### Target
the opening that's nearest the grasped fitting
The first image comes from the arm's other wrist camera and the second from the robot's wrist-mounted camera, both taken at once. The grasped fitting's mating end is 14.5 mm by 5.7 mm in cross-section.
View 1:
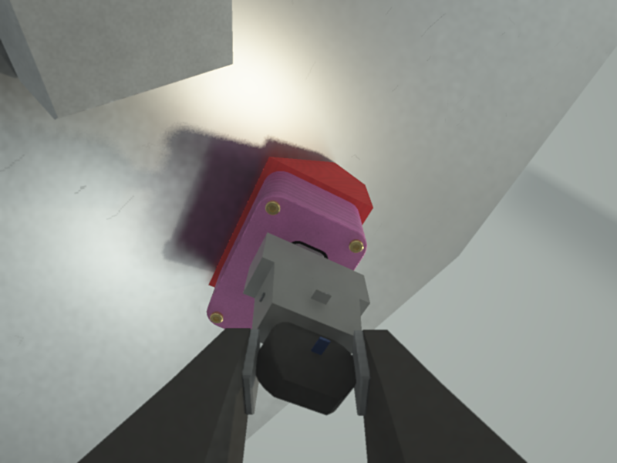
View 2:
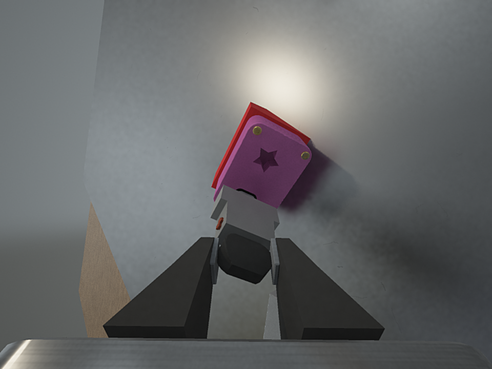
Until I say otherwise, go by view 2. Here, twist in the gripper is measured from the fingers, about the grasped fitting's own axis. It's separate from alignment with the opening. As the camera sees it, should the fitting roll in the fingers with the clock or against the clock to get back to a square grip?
against the clock
